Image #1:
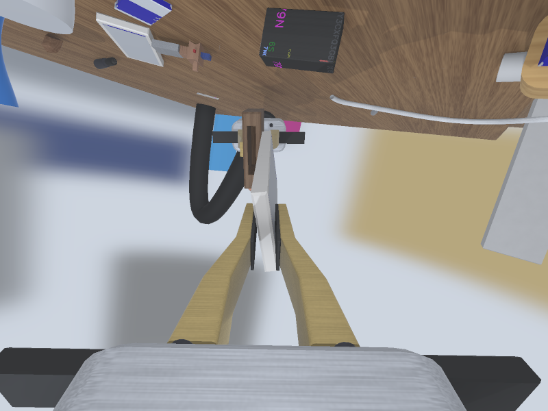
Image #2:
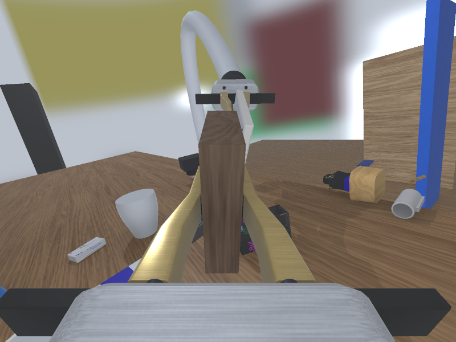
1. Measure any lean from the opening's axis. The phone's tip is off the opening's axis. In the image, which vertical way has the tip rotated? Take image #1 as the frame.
Up
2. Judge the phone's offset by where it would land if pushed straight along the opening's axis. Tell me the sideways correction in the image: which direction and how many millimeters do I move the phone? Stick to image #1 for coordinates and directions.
Left, 18.5 mm
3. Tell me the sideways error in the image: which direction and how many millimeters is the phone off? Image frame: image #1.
Right, 18.5 mm
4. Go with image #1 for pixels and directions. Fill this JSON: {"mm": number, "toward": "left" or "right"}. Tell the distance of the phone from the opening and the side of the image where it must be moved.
{"mm": 18.5, "toward": "left"}
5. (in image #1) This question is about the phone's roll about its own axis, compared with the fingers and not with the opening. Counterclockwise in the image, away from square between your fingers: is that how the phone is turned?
Yes
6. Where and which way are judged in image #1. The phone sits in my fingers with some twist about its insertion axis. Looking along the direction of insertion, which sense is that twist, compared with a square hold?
Counterclockwise
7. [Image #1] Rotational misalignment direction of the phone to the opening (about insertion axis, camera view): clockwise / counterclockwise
counterclockwise
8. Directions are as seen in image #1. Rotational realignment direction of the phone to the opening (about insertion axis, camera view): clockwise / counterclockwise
clockwise
